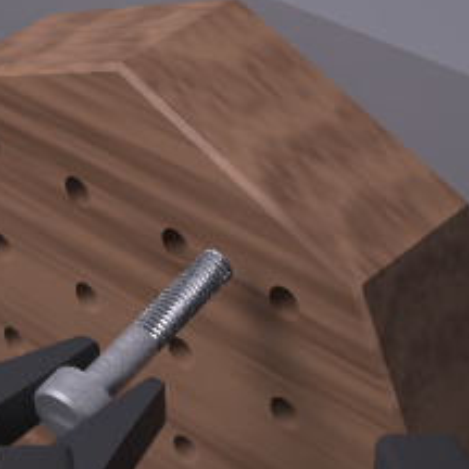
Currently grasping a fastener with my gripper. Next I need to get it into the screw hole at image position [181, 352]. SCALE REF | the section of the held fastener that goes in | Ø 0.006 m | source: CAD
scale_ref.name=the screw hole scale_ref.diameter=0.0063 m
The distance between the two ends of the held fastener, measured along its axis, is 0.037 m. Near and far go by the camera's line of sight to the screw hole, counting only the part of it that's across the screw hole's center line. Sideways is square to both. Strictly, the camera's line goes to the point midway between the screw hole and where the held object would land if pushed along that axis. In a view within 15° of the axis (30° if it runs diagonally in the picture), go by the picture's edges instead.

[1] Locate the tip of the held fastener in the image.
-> (217, 263)
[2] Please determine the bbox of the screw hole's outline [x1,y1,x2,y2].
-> [168, 336, 194, 368]
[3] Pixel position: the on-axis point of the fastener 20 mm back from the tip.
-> (137, 345)
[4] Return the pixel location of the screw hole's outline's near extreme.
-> (189, 347)
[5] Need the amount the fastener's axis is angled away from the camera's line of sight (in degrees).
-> 56
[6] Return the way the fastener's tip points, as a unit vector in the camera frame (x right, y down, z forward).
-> [0.61, -0.59, 0.53]
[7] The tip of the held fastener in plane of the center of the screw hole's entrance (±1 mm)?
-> No
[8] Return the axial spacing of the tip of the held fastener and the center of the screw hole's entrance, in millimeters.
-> 5
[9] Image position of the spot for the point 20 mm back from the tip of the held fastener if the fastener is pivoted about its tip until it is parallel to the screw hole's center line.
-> (125, 327)
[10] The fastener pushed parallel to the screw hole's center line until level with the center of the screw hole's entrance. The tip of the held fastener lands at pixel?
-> (241, 247)
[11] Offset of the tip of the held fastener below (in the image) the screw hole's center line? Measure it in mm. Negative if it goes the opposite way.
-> -8
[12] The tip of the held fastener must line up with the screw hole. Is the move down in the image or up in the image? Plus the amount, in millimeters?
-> 8 mm down
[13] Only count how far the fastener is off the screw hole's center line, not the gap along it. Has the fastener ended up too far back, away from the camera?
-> No
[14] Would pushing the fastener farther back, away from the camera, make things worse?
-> No
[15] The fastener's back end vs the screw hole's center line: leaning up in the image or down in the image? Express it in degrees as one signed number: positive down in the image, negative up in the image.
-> 9
